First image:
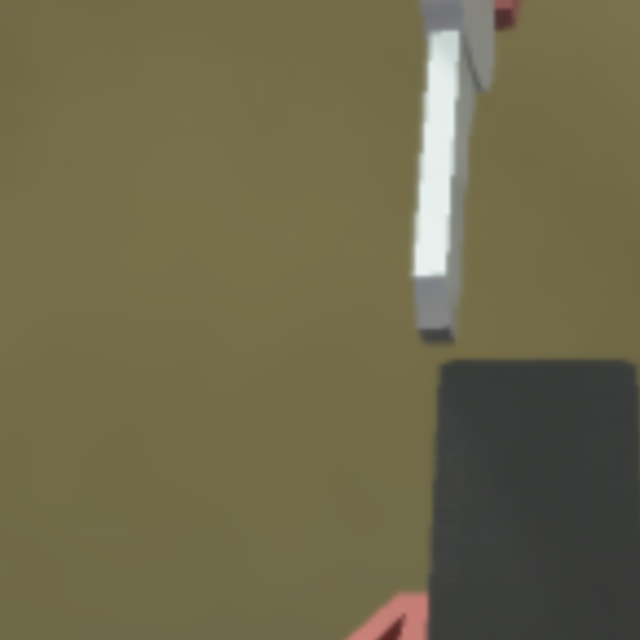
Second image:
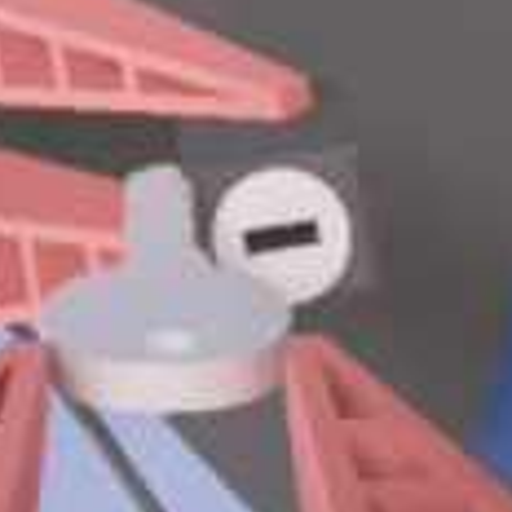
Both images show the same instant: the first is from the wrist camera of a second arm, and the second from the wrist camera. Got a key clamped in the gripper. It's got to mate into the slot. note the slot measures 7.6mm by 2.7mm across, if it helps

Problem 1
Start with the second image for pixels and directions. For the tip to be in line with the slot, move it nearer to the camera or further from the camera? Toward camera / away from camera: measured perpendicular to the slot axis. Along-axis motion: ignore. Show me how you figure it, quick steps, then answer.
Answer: The second image: tip at (166, 178), slot at (281, 237)
The first image: tip at (436, 336), slot at (540, 412)
Let g be the gap along the axis, d the offset away from the second image's camera, and s the offset to the right in the second image
s ≈ -10.6 mm
In the second image it looks -7.4 mm out along the axis: 0.34 g + 0.94 d + 0.08 s = -7.4
In the first image it looks 5.5 mm out along the axis: 0.87 g + 0.03 d - 0.49 s = 5.5
Solving: g = 0.6 mm, d = -7.2 mm
So: further

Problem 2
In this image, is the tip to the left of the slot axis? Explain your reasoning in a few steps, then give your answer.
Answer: Tip at (166, 178), slot at (281, 237)
Gap along the axis ≈ 0.6 mm
Pushed straight in, it lands at (166, 176)
Its miss has a component of 107.7 px to the left
Scale that way ≈ 10.18 px/mm
Offset = 107.7 / 10.18 = 10.6 mm
So: yes

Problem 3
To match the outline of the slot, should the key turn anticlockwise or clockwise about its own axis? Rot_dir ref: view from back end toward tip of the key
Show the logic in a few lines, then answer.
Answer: Across its tip, its midline runs from (155, 178) to (177, 178)
Matched to the slot, that would run from (155, 180) to (177, 176)
So it's rolled about 9° clockwise
So: anticlockwise

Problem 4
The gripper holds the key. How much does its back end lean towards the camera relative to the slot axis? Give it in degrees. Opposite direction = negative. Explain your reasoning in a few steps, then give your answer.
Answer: If it were straight, the key would be seen about 18° from end-on
It's seen about 18° from end-on
Its back end leans 18 - 18 = 0°
So: 0
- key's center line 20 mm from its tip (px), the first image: (449, 126)
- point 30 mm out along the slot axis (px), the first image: (539, 116)
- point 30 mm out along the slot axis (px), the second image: (307, 365)
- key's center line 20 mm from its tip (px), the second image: (166, 253)
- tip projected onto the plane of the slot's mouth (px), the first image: (436, 342)
